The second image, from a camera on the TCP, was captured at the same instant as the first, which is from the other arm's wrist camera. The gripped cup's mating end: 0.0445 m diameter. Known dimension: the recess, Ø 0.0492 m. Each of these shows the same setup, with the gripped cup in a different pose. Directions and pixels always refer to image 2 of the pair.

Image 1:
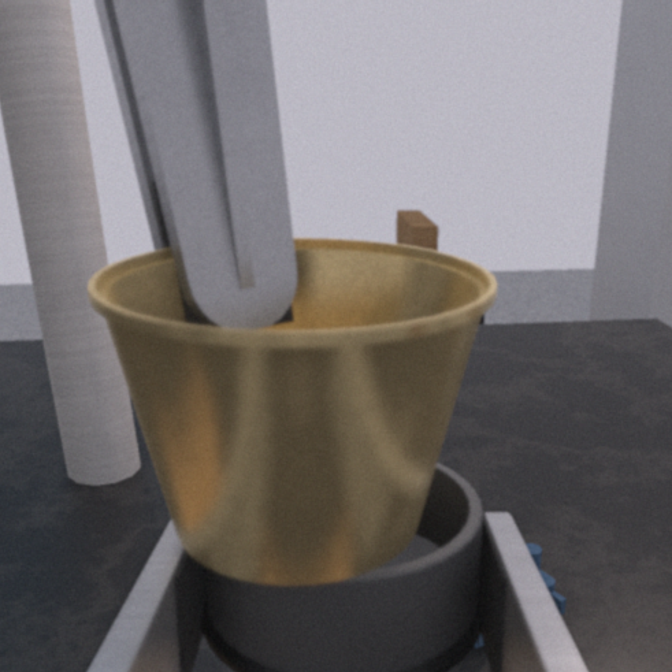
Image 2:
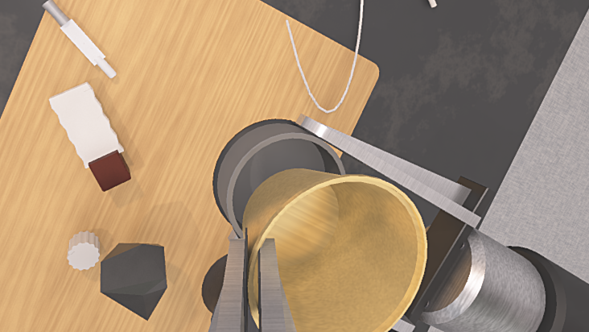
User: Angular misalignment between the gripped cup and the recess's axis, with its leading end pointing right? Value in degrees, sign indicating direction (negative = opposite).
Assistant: -1

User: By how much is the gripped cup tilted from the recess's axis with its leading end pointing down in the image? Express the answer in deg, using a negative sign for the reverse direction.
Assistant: 0

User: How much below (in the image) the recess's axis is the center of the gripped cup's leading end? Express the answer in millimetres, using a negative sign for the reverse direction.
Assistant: 10.4
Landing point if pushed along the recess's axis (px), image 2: (292, 218)

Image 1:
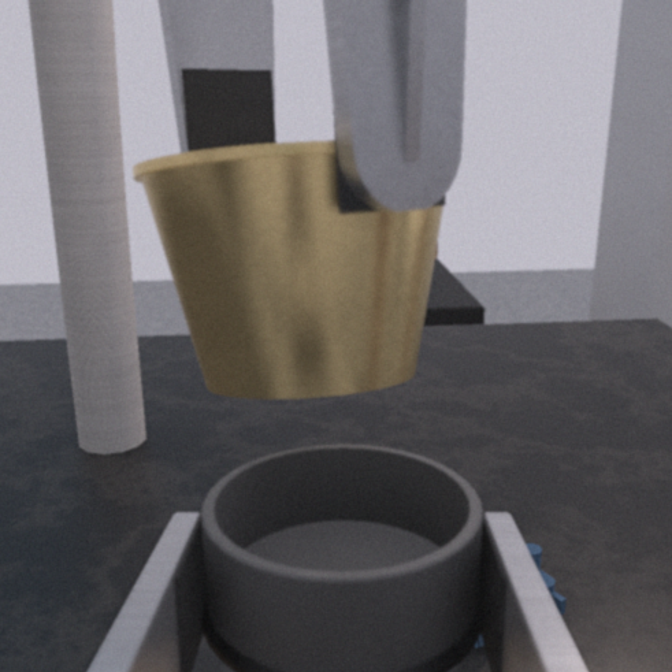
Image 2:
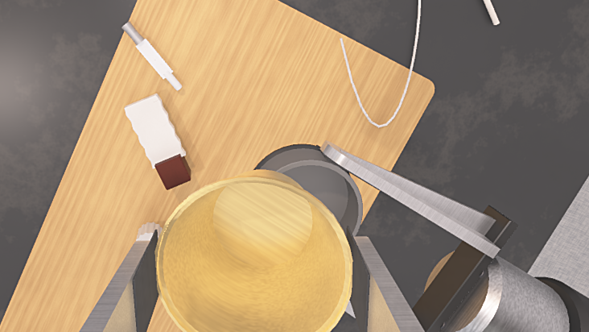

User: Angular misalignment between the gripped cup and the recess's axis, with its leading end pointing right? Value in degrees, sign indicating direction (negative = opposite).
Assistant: 9

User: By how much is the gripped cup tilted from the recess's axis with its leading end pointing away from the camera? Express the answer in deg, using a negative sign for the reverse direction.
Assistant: 6

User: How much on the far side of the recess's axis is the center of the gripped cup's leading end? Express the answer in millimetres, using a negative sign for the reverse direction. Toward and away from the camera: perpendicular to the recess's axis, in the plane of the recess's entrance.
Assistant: -13.7
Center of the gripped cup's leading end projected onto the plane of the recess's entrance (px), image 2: (258, 204)
